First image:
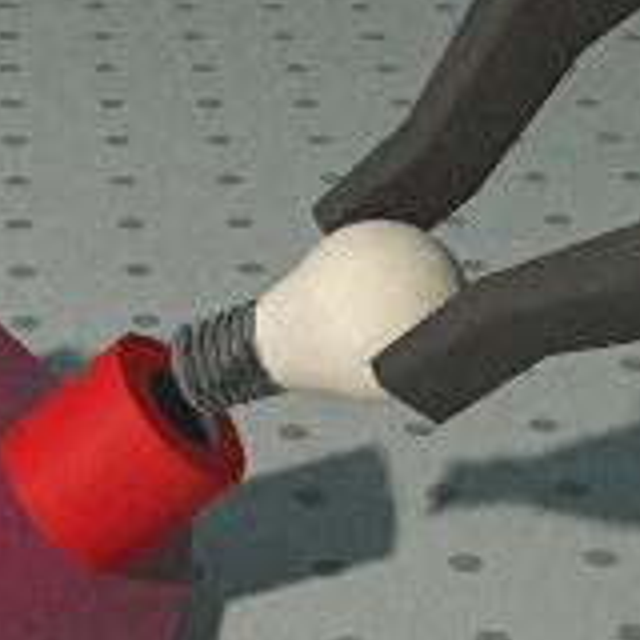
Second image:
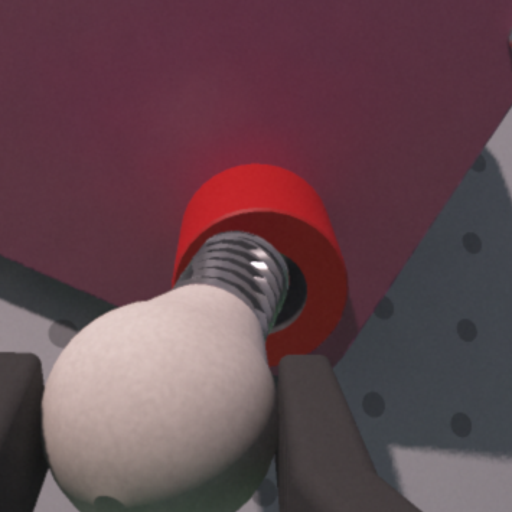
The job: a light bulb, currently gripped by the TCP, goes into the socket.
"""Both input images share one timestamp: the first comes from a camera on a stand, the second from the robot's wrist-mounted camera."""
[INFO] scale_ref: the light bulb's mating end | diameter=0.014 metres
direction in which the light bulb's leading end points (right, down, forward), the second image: [0.30, -0.58, 0.76]
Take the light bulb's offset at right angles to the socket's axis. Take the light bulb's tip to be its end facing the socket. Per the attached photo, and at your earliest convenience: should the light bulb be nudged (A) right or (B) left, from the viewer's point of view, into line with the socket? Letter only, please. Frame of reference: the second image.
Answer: A
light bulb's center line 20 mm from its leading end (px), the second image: [193, 361]
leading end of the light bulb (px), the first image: [195, 369]
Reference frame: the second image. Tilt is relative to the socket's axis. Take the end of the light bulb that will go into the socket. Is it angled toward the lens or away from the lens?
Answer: Toward the lens
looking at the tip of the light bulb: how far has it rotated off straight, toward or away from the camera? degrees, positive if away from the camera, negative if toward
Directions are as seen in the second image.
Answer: -8.4°
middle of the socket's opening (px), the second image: [260, 293]
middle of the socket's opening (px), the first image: [183, 406]
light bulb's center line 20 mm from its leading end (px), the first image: [317, 332]
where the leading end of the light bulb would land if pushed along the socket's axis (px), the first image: [154, 401]
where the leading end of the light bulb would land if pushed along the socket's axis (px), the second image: [242, 250]
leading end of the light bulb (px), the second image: [243, 272]
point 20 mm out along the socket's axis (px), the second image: [265, 360]
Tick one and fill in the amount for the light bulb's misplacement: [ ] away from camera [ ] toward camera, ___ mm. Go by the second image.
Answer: Toward camera, 7.3 mm
